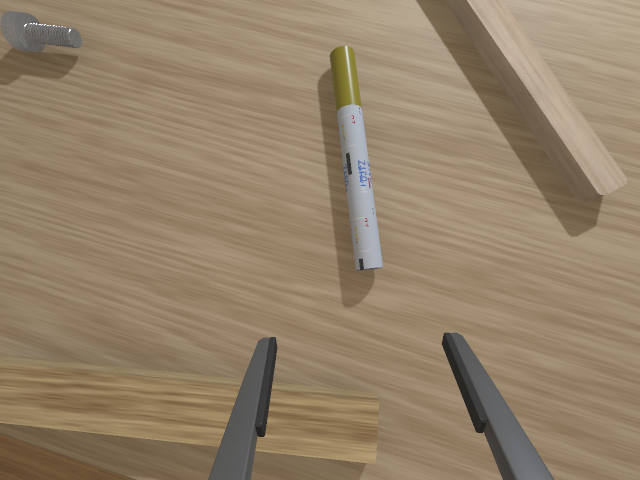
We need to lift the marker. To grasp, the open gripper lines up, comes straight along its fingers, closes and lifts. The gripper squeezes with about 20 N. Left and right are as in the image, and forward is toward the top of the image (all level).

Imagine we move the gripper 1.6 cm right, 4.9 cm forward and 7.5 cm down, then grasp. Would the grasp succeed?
Yes

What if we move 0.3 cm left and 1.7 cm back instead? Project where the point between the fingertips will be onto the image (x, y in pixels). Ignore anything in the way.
(351, 388)

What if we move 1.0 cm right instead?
(386, 340)

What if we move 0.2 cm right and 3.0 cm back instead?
(366, 428)

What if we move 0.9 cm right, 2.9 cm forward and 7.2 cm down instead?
(363, 272)

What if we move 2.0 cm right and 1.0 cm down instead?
(407, 336)

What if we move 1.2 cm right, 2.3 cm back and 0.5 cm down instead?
(392, 404)

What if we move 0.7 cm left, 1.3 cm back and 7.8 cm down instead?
(336, 345)

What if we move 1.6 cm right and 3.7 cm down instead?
(386, 329)
